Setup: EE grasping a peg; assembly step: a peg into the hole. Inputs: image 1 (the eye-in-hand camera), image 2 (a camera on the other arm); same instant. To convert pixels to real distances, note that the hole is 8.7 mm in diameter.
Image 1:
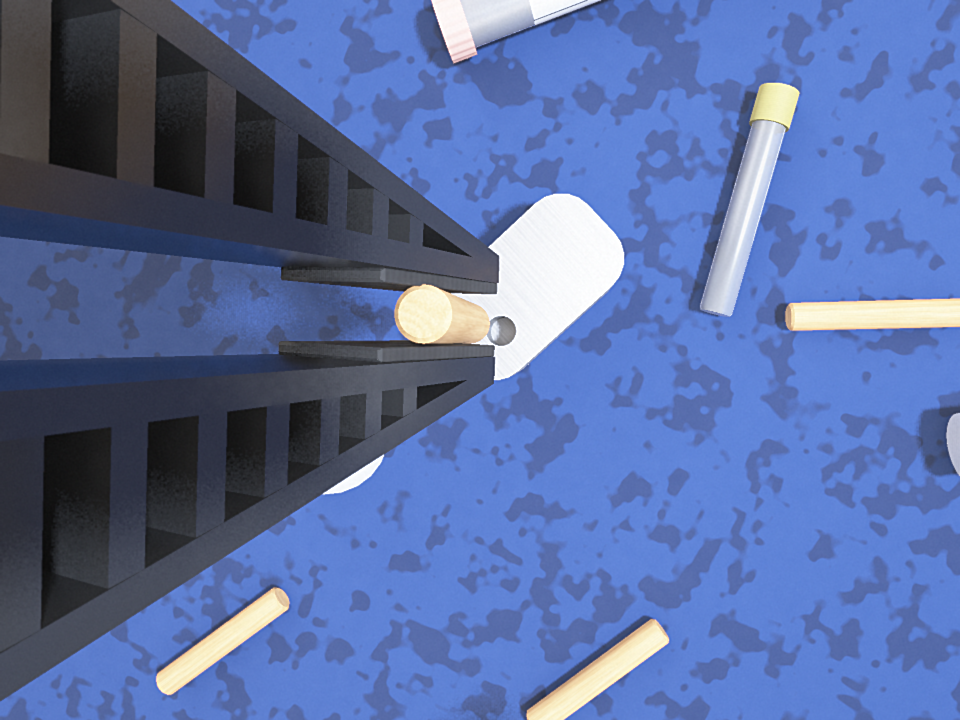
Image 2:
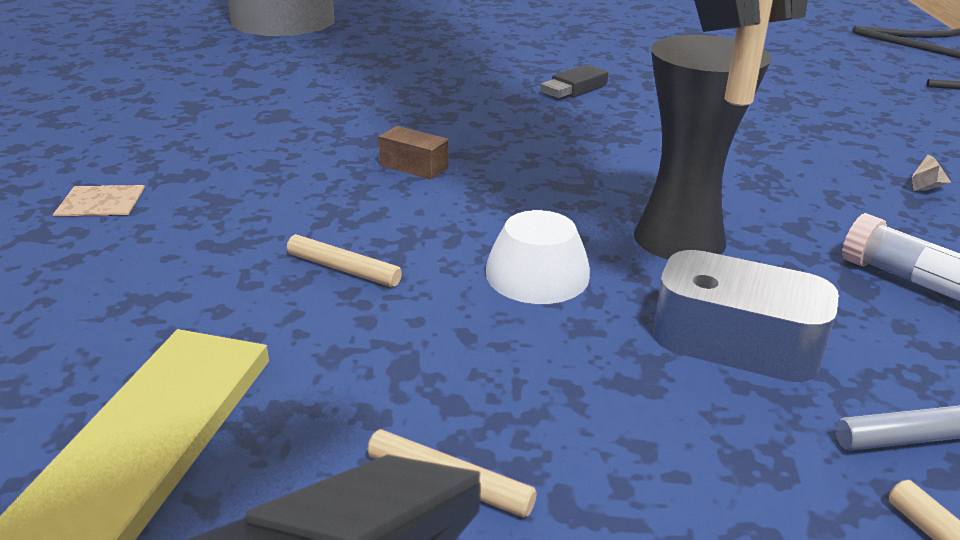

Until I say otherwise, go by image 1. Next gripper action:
Move the peg 0.6 mm to the right. Then guide it straight in.
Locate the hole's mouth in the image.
(501, 330)
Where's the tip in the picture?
(470, 323)
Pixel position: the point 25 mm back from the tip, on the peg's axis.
(450, 319)
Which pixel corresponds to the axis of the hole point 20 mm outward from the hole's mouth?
(494, 329)
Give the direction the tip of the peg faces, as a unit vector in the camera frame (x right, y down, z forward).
[0.11, -0.01, 0.99]
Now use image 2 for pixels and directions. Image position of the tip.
(738, 101)
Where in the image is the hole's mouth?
(705, 281)
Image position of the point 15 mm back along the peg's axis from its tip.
(747, 52)
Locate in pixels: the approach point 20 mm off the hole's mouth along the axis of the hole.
(715, 230)
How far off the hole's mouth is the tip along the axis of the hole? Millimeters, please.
64.0 mm
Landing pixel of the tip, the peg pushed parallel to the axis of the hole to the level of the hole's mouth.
(704, 280)
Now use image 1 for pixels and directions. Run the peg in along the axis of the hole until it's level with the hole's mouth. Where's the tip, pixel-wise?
(499, 330)
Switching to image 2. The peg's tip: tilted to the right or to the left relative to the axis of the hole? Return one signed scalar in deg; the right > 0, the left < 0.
0.4
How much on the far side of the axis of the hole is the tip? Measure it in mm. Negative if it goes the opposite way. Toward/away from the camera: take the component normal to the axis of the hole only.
0.5
